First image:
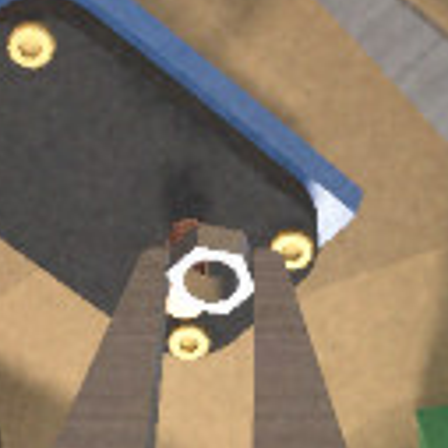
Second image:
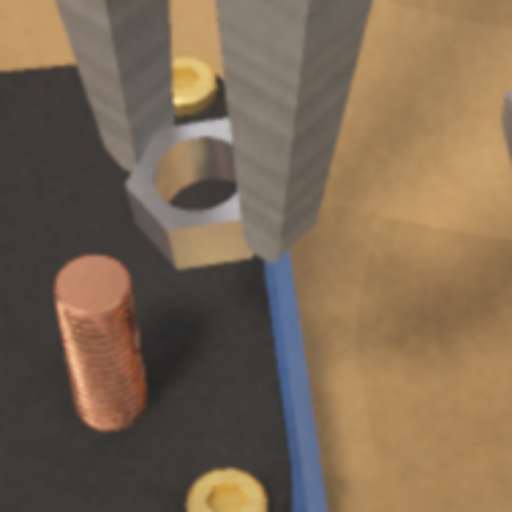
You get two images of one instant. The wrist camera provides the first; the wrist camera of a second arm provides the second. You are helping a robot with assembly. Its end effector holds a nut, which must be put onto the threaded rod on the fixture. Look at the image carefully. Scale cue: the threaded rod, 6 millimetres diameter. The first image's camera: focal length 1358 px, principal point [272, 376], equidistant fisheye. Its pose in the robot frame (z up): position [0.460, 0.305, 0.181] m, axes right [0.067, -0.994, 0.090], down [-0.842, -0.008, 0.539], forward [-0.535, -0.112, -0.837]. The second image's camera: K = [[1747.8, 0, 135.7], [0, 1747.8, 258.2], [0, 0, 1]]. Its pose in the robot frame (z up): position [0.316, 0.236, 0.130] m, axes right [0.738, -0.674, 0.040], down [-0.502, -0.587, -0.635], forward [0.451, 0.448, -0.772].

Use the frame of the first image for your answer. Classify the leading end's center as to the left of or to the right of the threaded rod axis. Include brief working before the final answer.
Leading end at [213, 255], threaded rod at [184, 301]
Gap along the axis ≈ 2.9 mm
Pushed straight on, it lands at [214, 243]
Its miss has a component of 25.4 px to the right
Scale that way ≈ 7.75 px/mm
Offset = 25.4 / 7.75 = 3.3 mm
=> Right
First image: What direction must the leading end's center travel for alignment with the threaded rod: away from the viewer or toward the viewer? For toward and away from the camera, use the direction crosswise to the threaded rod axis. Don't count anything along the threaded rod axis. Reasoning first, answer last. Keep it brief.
The first image: leading end at [213, 255], threaded rod at [184, 301]
The second image: leading end at [209, 214], threaded rod at [92, 283]
Let g be the gap along the axis, d the offset away from the first image's camera, and s the offset to the right in the first image
s ≈ 3.3 mm
In the first image it looks -6.0 mm out along the axis: 0.57 g + 0.82 d - 0.01 s = -6.0
In the second image it looks 3.7 mm out along the axis: 0.63 g - 0.43 d - 0.65 s = 3.7
Solving: g = 2.9 mm, d = -9.3 mm
=> Away
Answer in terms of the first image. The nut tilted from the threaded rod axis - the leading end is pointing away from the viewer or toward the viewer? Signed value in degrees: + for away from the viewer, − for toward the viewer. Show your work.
If it were straight, the nut would be seen about 33° from end-on
It's seen about 39° from end-on
Its back end leans 39 - 33 = 6° away from the viewer, so its leading end points toward the viewer
=> -6
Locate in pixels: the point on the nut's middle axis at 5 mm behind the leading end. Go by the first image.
[211, 280]
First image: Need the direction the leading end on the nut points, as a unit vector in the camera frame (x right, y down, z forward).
[0.02, -0.69, 0.73]
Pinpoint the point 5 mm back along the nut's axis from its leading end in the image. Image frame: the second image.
[199, 174]
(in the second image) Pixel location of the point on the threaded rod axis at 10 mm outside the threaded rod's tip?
[77, 197]
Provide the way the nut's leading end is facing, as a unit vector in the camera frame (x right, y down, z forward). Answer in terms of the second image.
[0.17, 0.58, 0.80]
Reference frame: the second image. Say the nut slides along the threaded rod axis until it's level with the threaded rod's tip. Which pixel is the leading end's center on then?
[211, 239]
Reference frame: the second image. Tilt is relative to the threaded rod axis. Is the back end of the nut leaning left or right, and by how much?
Left, 5°
